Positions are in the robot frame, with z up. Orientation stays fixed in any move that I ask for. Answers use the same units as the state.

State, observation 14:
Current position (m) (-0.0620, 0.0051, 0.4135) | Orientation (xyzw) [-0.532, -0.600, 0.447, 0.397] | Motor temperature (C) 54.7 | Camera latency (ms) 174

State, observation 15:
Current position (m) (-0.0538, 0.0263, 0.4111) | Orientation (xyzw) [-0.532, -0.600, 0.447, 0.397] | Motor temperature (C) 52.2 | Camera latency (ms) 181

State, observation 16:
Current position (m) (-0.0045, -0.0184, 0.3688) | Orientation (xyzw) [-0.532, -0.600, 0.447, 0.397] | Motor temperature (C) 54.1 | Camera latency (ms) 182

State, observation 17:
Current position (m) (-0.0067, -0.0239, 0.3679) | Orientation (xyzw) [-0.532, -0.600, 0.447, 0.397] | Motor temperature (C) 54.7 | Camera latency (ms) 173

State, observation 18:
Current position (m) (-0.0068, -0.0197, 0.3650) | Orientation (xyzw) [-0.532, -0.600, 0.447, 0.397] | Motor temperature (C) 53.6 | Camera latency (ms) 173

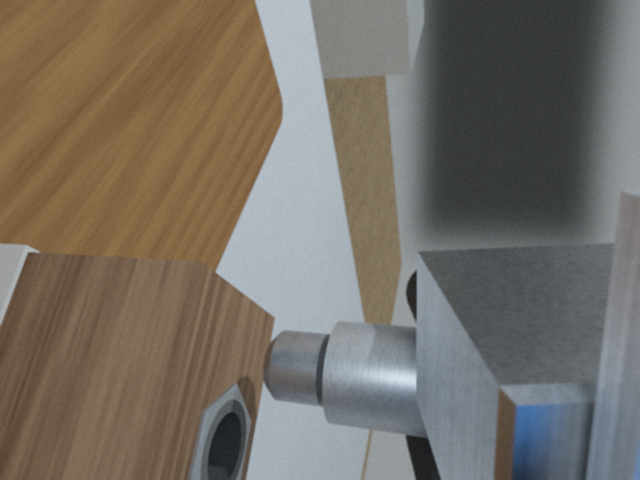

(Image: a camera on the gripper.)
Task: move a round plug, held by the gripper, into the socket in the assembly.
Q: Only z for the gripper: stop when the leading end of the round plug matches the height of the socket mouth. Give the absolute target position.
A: (-0.0068, -0.0197, 0.3581)
